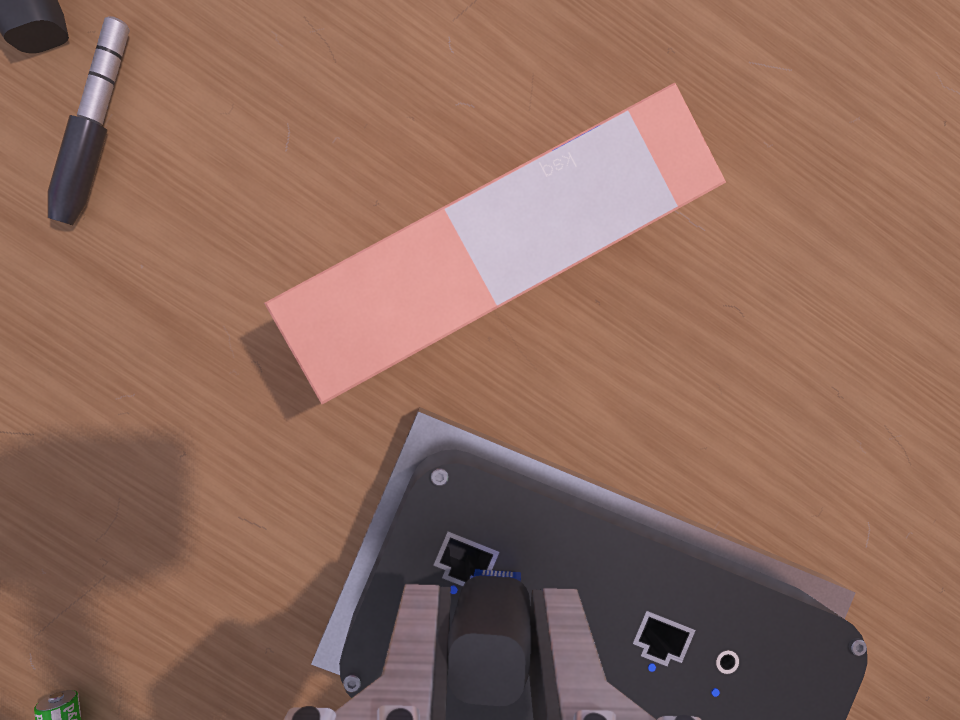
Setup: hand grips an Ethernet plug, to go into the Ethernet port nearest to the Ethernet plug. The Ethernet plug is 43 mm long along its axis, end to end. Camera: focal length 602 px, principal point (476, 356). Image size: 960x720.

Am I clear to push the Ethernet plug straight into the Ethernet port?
No. Tilt the Ethernet plug's tail end 8° right and 4° away from the camera, pivoting on its tip. Roll it 21° clockwise, as seen from its tail end. Shift the Ethernet plug 6 mm left and 8 mm toward the camera. Then push it straight in.
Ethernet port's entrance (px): (466, 558)
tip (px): (497, 583)
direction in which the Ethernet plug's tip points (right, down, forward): [0.08, 0.01, 1.00]
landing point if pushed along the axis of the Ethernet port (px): (497, 581)
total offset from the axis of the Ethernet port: 10 mm
